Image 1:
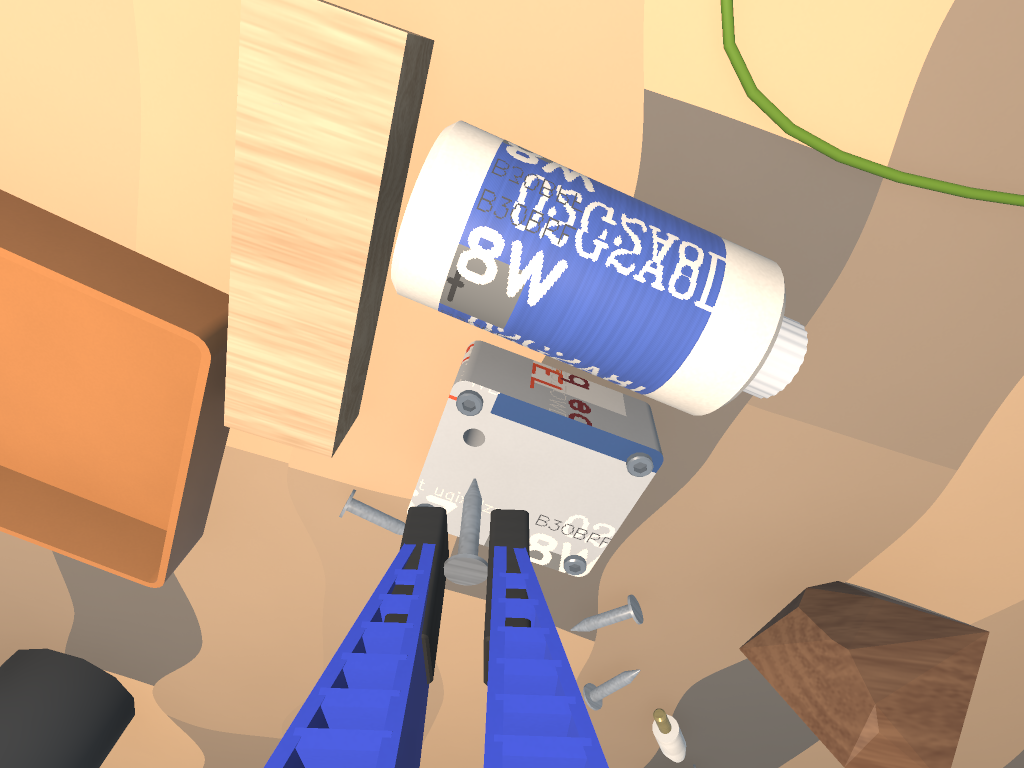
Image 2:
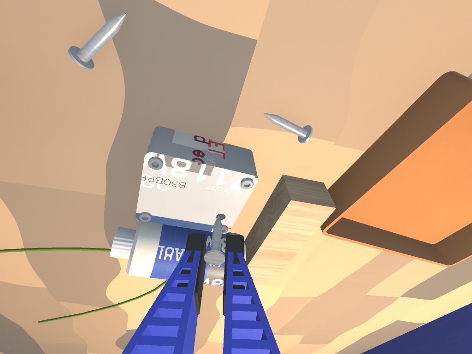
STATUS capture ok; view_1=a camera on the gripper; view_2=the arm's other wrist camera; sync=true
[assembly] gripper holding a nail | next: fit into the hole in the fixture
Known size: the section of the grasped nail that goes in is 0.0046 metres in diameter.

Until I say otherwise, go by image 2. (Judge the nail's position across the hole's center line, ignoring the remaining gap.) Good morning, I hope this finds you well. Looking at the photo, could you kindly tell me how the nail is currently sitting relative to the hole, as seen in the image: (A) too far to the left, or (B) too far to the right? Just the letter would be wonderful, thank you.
A
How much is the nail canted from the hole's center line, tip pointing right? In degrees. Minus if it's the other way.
5
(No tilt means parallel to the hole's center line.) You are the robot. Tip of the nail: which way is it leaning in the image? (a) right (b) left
a
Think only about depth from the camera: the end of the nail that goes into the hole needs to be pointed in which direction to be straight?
Toward the camera
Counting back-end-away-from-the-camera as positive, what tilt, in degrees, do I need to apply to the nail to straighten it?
6 degrees
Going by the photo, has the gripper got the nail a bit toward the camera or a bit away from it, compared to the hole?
A bit toward the camera, 8.7 mm.
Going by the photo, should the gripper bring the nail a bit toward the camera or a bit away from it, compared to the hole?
A bit away from the camera, 8.7 mm.
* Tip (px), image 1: (474, 479)
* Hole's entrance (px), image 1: (474, 437)
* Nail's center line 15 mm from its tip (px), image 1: (470, 525)
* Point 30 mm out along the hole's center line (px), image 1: (452, 519)
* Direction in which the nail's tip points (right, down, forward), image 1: [0.02, -0.58, 0.81]
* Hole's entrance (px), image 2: (220, 216)
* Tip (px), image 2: (218, 216)
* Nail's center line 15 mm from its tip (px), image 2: (216, 237)
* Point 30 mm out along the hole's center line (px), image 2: (222, 263)
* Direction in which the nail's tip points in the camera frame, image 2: [0.02, -0.58, 0.81]
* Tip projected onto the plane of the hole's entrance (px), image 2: (218, 207)
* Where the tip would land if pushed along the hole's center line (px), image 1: (478, 464)
